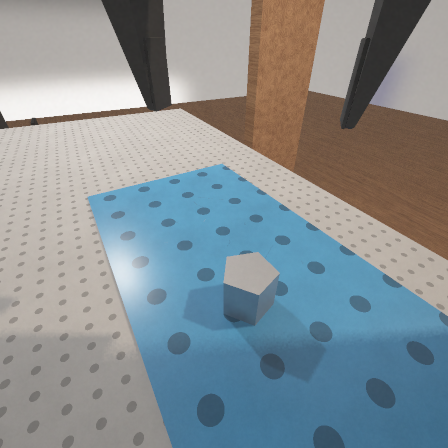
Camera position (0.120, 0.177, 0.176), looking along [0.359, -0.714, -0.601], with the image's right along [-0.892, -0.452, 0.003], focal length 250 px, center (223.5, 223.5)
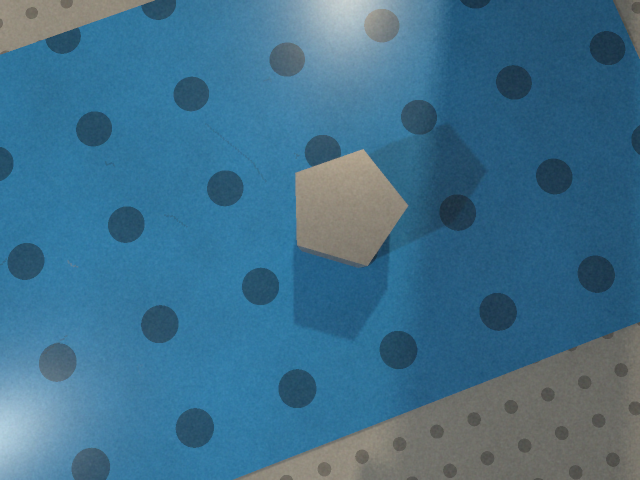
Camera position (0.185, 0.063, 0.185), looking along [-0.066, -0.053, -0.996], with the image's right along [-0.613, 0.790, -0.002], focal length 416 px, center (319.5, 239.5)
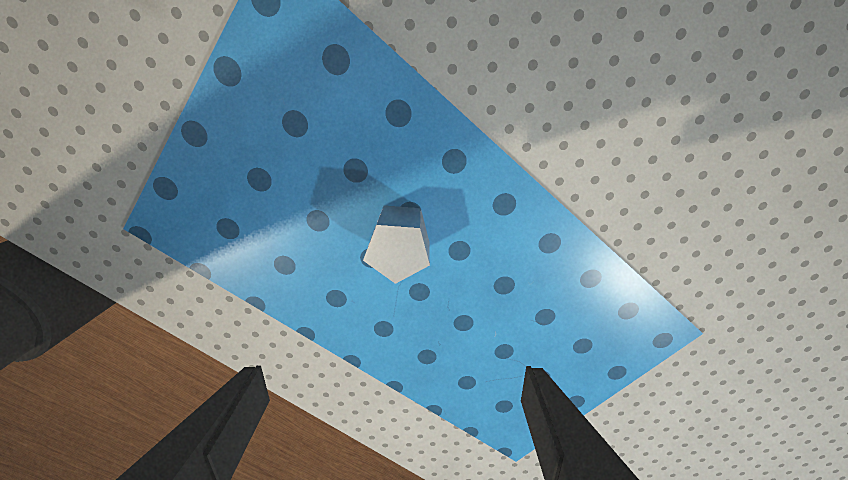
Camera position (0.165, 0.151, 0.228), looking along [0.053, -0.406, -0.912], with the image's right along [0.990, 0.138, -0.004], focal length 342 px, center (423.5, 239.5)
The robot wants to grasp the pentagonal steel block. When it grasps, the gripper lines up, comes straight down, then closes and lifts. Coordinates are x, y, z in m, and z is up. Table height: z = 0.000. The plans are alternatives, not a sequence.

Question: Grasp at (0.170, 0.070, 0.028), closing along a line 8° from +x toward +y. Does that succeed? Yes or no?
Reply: Yes

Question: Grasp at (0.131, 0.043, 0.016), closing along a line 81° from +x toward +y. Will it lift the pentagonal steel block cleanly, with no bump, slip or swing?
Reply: No

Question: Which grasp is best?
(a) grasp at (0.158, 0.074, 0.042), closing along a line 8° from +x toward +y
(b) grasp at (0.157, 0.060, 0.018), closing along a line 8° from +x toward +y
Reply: (b)

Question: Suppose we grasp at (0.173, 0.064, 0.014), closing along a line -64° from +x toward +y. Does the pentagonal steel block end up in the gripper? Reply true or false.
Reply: true

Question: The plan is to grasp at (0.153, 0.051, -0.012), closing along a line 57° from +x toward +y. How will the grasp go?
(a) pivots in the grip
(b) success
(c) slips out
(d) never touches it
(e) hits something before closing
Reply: e

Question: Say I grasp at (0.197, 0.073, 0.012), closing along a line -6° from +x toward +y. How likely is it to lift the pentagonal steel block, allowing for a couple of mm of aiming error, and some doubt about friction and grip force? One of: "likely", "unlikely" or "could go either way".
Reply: unlikely

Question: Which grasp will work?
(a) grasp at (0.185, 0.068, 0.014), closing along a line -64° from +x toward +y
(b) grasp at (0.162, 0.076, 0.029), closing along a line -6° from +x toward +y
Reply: (b)

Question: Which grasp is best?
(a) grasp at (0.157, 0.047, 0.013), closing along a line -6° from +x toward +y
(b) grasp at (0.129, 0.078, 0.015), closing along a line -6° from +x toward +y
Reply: (a)

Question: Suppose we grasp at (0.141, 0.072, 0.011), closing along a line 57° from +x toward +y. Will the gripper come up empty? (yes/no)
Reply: yes
